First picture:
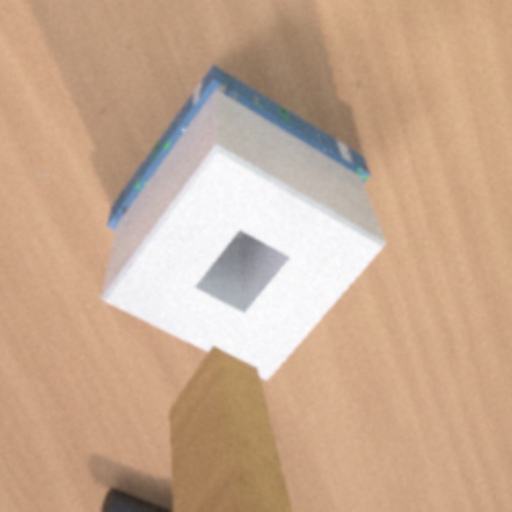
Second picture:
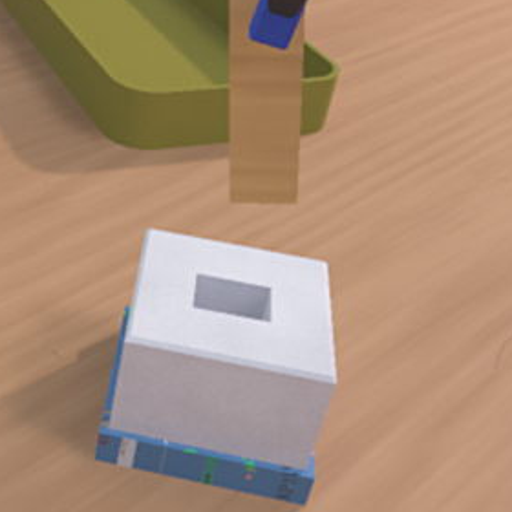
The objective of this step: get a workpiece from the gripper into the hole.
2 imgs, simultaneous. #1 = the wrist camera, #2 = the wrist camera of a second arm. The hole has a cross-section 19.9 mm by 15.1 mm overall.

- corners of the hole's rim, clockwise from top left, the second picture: (196, 273), (271, 287), (271, 322), (192, 307)
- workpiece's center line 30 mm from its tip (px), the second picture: (265, 73)
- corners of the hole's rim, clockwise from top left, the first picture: (239, 229), (291, 257), (244, 313), (193, 287)
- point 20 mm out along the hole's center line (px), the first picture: (246, 335)
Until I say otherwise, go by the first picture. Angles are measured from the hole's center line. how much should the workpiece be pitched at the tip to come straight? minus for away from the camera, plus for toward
+9.7°
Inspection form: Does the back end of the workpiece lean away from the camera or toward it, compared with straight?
The back end leans 9.7° toward the camera.
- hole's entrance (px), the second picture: (232, 297)
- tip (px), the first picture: (213, 388)
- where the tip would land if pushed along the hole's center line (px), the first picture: (213, 256)
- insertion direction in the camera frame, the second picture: [-0.09, 0.84, 0.54]
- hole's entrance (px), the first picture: (242, 272)
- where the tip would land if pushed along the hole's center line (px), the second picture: (231, 317)
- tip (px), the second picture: (263, 192)
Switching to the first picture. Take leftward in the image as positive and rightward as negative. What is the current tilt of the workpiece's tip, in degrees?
5.6°
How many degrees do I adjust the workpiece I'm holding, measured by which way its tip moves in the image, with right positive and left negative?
5.6°
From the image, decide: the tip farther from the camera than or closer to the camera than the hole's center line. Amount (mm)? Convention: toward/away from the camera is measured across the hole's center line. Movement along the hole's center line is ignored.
closer, 5.1 mm
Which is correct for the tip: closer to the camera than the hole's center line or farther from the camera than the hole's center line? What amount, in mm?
closer, 5.1 mm
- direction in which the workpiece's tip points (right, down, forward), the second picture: [0.10, 0.85, 0.52]
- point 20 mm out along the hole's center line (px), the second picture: (248, 234)
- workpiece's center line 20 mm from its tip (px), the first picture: (225, 475)
